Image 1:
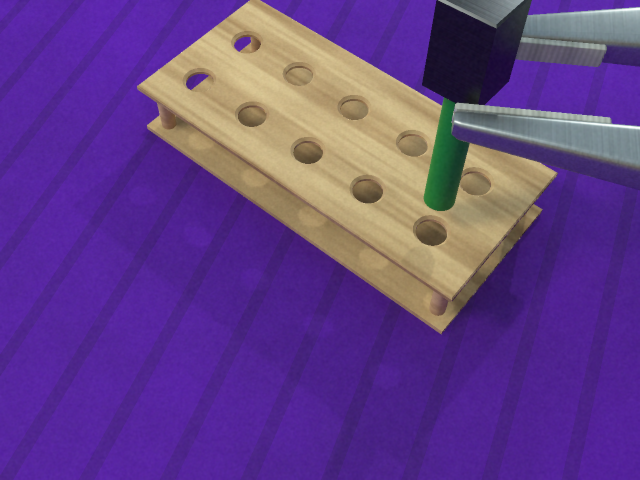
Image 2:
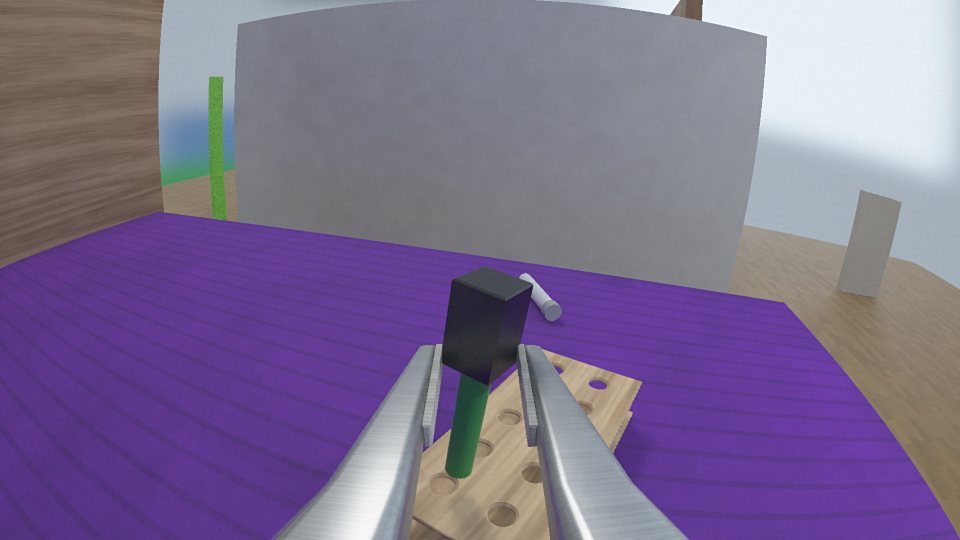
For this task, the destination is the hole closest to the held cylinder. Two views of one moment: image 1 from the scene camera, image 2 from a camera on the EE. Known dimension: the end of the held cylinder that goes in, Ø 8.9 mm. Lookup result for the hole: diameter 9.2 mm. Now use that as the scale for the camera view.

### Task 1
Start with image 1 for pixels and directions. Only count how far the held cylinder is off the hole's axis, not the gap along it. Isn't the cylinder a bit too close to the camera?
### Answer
No
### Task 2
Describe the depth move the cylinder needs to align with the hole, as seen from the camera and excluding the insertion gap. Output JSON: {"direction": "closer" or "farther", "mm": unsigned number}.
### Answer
{"direction": "closer", "mm": 5}
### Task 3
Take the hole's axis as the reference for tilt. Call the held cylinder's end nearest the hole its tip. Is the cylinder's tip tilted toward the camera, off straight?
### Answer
Yes.
